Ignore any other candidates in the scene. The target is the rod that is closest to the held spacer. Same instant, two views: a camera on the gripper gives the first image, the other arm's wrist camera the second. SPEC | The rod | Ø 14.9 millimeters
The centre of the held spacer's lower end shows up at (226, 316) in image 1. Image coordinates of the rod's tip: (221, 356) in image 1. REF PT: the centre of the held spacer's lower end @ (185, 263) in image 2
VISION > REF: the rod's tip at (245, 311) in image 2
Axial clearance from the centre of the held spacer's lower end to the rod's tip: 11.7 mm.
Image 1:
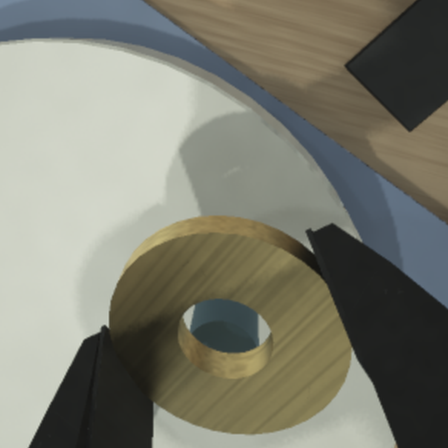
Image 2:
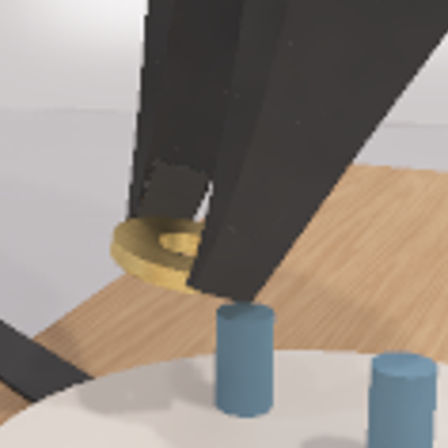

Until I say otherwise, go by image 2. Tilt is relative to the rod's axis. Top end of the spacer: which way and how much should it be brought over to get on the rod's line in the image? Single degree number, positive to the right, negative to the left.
-10°
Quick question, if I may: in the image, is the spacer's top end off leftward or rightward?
It is off 10° rightward.
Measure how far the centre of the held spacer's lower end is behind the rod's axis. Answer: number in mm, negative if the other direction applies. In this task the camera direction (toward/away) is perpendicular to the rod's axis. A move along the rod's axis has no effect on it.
+3.1
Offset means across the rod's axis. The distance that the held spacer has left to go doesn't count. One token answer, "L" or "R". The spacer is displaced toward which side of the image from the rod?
L
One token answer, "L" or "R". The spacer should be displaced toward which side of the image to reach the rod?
R
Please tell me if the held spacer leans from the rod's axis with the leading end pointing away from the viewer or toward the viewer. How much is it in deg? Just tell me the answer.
Away, 2°
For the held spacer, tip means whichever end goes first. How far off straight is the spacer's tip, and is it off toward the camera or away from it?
2°, away from the camera
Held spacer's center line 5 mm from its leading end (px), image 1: (224, 337)
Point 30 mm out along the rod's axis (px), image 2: (246, 200)
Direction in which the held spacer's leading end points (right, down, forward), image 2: [-0.14, 0.94, 0.32]
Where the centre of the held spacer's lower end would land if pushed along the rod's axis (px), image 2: (185, 306)
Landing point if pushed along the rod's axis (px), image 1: (229, 283)
